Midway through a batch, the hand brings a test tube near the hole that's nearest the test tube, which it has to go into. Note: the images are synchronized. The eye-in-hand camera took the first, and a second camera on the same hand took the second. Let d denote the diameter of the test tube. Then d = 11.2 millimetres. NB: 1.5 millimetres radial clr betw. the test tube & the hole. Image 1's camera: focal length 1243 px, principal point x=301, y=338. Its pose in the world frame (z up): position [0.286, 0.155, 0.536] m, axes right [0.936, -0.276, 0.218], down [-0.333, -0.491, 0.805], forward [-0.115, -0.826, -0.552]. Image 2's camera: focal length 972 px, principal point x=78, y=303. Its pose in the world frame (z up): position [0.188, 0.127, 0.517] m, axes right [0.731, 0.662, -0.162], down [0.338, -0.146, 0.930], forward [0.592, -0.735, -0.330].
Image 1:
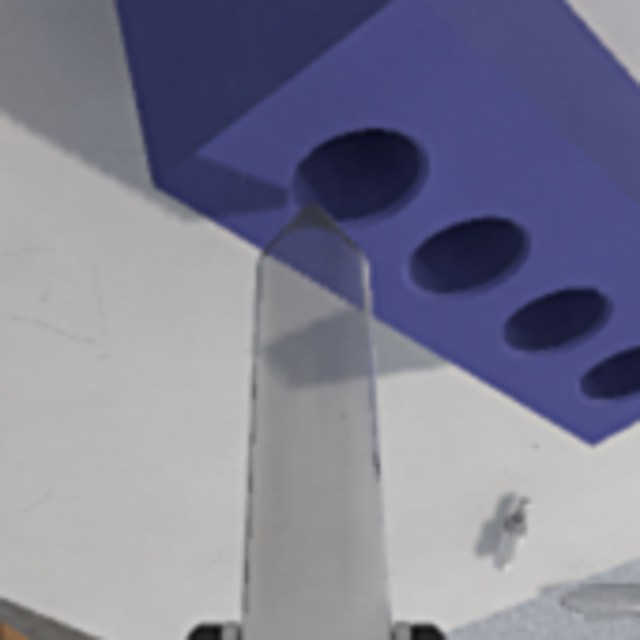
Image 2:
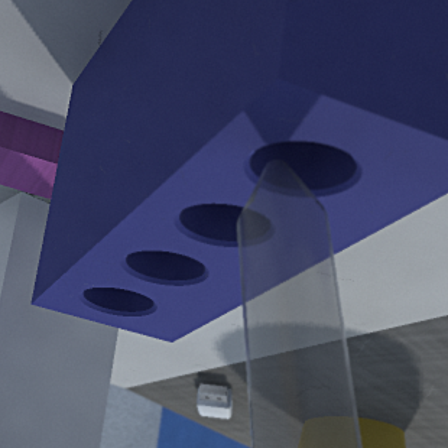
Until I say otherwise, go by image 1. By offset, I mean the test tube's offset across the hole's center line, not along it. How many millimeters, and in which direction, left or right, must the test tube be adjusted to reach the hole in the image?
5.7 mm, right
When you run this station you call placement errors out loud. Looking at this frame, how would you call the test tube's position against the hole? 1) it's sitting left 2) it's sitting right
1
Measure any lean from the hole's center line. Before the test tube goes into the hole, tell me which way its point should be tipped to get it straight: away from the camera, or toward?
Toward
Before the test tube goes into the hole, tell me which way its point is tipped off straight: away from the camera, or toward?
Away
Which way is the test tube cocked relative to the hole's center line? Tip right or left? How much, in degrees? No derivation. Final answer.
right, 9°
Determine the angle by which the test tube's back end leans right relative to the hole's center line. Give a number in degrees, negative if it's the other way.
-9
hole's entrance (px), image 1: x=357, y=181
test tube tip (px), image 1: x=311, y=214
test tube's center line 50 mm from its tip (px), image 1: x=315, y=603
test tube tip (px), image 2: x=276, y=167
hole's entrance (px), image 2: x=301, y=170
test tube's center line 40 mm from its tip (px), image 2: x=304, y=432
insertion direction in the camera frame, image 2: [0.16, -0.93, 0.33]
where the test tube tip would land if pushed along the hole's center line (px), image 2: x=277, y=152
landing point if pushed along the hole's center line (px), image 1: x=306, y=198
